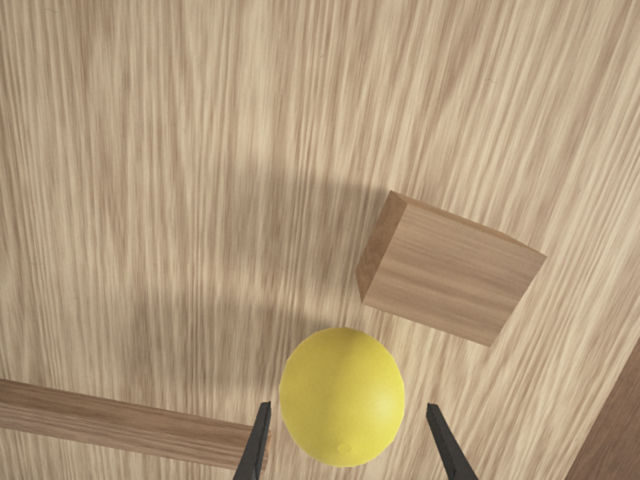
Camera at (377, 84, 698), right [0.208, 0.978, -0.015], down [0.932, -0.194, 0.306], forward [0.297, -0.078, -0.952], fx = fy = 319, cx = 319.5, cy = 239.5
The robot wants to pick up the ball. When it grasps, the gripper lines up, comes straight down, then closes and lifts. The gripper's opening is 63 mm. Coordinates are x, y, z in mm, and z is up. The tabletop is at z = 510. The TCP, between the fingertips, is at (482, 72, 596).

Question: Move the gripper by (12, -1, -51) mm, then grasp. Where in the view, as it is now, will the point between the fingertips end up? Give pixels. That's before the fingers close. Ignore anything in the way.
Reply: (344, 351)

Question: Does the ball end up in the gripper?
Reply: No

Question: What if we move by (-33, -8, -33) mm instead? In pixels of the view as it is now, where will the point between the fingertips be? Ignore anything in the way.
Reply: (314, 301)

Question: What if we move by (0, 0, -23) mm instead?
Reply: (345, 369)

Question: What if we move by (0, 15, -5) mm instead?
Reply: (383, 393)
